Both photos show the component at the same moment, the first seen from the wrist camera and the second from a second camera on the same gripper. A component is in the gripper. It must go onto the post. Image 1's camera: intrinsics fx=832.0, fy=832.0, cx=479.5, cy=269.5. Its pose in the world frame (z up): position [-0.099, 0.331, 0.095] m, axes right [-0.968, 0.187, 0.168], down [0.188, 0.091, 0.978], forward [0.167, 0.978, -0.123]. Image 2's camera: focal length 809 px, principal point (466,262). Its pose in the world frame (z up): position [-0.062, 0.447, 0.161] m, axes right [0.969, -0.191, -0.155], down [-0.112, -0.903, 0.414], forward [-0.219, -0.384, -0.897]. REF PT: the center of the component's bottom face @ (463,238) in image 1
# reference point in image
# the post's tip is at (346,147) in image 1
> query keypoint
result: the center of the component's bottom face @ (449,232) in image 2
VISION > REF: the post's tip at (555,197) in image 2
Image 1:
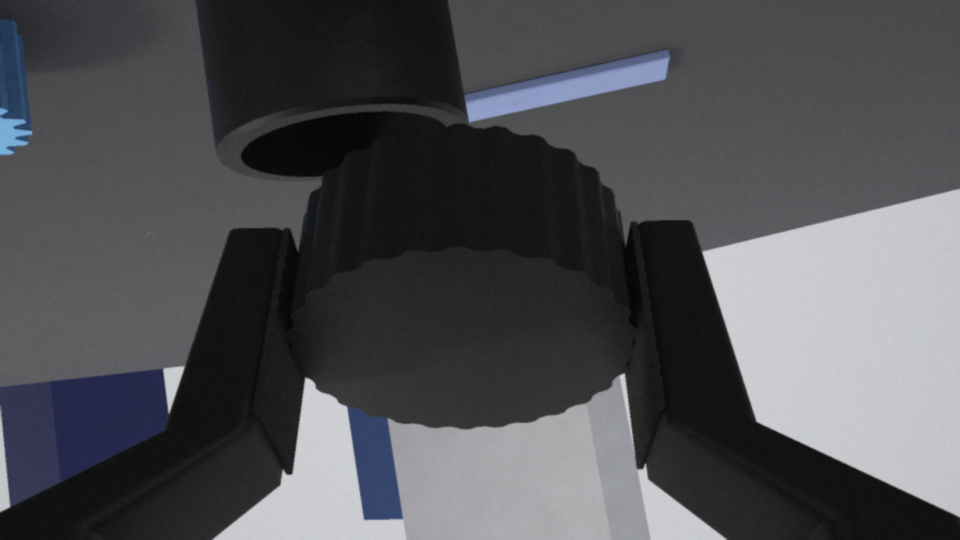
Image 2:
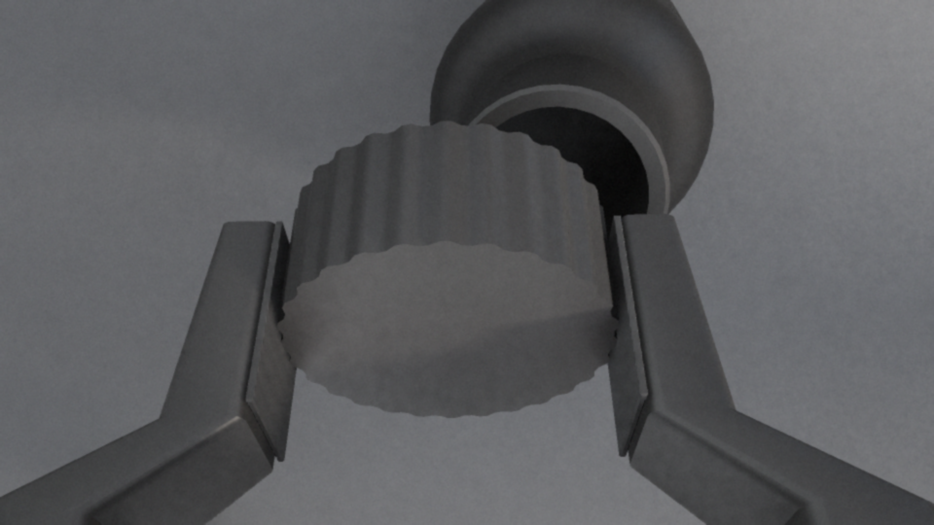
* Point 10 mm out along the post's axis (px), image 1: (360,237)
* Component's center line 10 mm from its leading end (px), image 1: (462,317)
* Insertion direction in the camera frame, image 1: [-0.17, -0.98, 0.12]
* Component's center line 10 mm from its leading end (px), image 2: (449,309)
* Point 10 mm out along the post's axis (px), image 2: (550,228)
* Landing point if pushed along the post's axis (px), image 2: (466,195)
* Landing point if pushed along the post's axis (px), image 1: (444,130)
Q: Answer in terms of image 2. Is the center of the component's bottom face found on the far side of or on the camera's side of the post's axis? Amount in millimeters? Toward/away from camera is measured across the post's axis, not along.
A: Far side, 3.1 mm
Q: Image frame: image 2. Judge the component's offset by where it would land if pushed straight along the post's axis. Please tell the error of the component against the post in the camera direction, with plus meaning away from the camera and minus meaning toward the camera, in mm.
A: +3.1 mm
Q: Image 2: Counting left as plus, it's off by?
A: 10.3 mm
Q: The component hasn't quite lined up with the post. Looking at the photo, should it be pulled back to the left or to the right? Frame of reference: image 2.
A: It should be pulled back to the right.
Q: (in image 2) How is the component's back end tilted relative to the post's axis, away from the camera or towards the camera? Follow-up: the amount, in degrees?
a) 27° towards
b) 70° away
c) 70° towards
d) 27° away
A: d
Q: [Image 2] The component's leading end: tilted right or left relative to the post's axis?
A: Left
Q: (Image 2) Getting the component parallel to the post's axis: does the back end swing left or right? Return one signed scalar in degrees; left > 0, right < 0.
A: +15
